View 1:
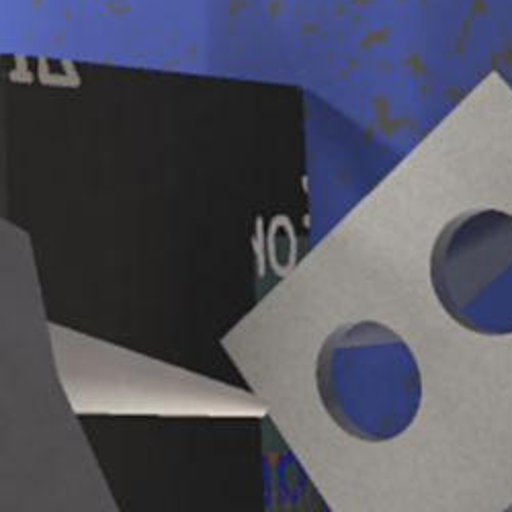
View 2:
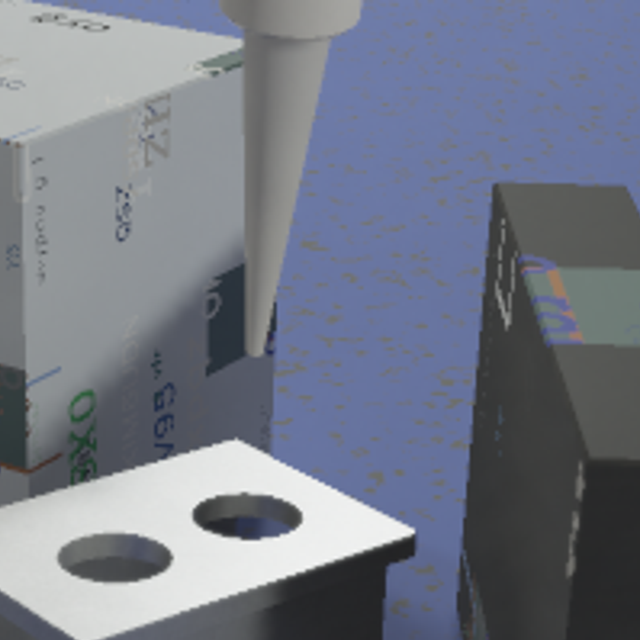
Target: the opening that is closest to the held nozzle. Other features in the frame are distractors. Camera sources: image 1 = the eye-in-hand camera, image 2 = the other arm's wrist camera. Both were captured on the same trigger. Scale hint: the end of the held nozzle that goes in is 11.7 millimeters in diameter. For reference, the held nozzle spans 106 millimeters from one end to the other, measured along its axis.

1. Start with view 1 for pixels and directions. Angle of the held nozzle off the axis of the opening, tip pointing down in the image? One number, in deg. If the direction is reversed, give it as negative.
+11
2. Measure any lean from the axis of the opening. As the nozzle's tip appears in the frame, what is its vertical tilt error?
Tip tilted down
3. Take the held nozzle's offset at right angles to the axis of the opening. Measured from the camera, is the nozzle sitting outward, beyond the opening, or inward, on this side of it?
Outward
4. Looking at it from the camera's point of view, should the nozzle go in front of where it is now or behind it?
front
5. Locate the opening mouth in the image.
[367, 380]
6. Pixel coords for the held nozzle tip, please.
[260, 406]
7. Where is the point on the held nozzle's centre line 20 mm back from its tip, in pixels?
[153, 387]
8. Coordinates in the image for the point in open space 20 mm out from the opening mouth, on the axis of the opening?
[281, 390]
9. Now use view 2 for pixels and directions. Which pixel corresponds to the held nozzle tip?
[254, 352]
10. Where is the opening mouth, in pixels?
[247, 515]
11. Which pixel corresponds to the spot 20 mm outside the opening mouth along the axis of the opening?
[251, 384]
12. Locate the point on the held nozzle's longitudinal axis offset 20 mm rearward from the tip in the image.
[267, 221]
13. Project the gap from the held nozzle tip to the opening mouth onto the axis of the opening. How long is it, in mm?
24.2 mm
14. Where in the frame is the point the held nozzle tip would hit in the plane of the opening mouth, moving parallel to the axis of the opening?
[249, 510]
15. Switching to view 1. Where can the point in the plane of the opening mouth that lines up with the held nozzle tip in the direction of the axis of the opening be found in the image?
[365, 393]
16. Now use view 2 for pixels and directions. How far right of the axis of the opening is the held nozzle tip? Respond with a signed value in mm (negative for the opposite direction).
+0.3
